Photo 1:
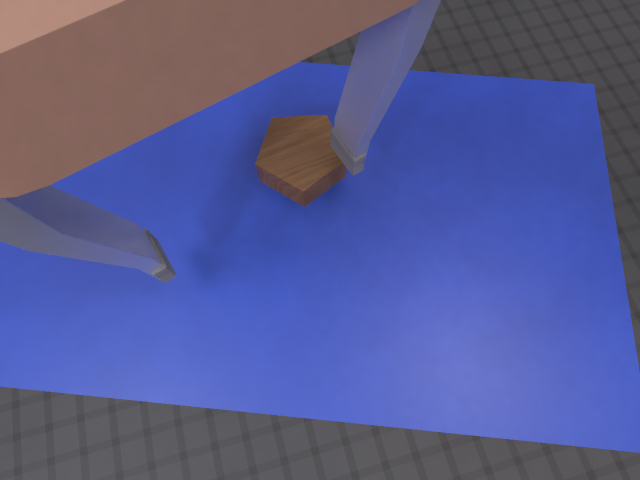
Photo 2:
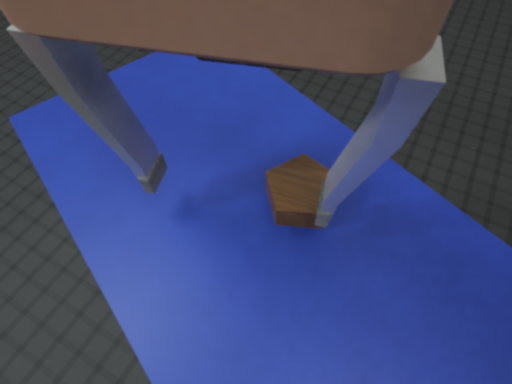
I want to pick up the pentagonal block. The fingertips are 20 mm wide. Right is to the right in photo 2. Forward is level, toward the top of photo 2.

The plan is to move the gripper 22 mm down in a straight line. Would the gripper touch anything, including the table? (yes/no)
yes
